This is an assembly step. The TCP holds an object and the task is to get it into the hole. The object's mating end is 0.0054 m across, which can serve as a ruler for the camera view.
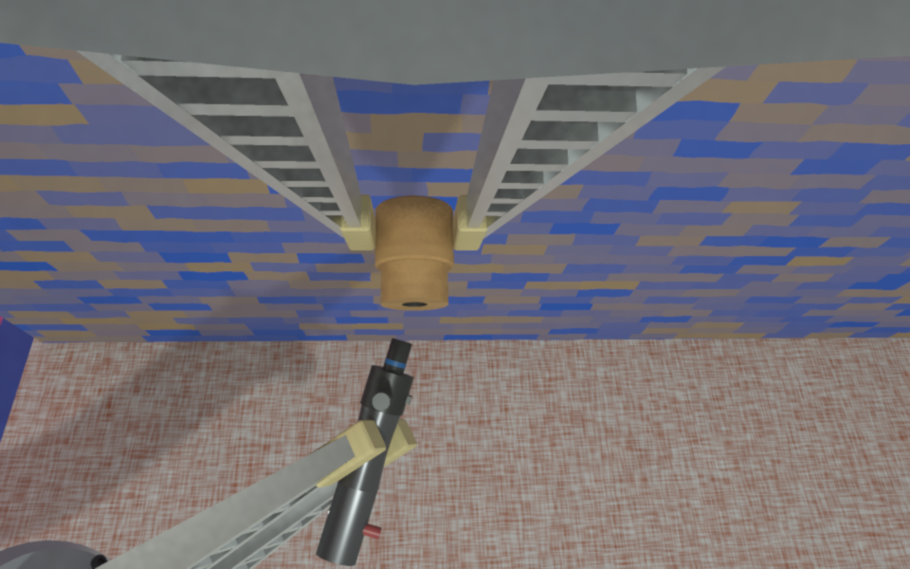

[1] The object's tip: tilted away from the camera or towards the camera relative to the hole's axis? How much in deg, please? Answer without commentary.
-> towards, 9°

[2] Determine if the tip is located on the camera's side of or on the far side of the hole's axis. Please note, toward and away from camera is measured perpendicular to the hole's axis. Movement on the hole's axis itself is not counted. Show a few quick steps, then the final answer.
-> Tip at x=402, y=340, hole at x=414, y=304
Gap along the axis ≈ 7.4 mm
Pushed straight in, it lands at x=402, y=311
Its miss has a component of 7.0 px away from the camera
Scale that way ≈ 0.75 px/mm
Offset = 7.0 / 0.75 = 9.3 mm
Answer: far side

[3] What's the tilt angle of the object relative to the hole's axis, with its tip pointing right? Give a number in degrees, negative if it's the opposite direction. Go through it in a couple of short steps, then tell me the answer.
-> Tip at x=402, y=340
50 mm back along its center line: x=341, y=539
If it were straight, that would be at x=401, y=557
The difference has a component of 62.5 px left
At about 4.27 px/mm, that's 62.5 / 4.27 = 14.6 mm
Its back end leans asin(14.6 / 50) = 17° that way, so its tip points right
Answer: 17

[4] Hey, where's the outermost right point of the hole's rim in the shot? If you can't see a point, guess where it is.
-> x=427, y=304

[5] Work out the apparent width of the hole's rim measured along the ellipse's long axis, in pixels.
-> 26 px

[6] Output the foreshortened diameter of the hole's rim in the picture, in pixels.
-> 5 px

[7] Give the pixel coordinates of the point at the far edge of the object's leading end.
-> x=402, y=340

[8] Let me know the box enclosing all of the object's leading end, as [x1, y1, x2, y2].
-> [391, 337, 412, 343]

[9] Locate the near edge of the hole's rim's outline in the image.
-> x=414, y=302

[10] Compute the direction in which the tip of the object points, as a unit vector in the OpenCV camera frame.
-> [0.29, -0.95, 0.09]
